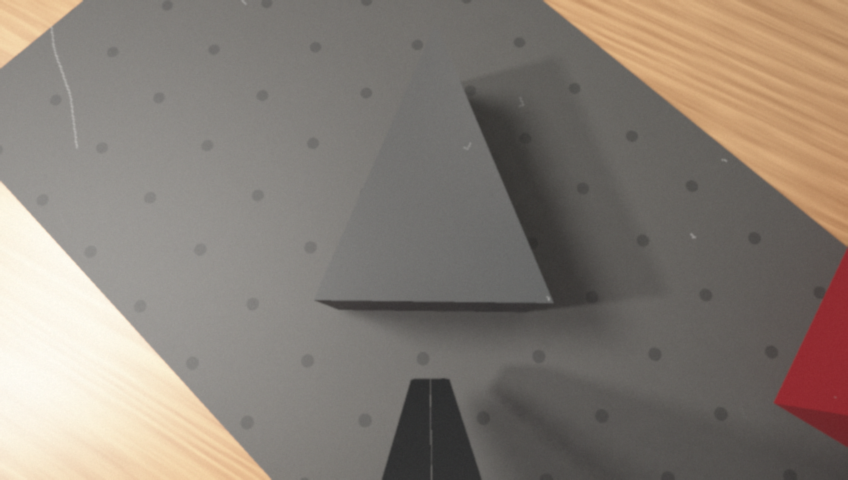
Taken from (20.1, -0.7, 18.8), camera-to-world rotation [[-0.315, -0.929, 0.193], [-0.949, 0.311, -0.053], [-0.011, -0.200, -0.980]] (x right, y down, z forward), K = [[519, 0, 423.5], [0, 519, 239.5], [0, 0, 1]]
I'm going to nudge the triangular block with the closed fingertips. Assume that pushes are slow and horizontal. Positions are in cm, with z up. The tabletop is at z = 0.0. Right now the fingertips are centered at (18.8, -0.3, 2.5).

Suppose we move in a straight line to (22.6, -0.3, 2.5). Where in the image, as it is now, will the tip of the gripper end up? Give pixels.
(394, 272)

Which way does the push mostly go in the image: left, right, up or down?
up

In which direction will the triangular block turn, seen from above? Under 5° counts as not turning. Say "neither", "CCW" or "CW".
CW

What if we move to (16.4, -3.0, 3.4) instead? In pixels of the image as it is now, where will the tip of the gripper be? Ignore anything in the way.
(550, 443)

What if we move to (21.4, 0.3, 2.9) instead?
(385, 314)
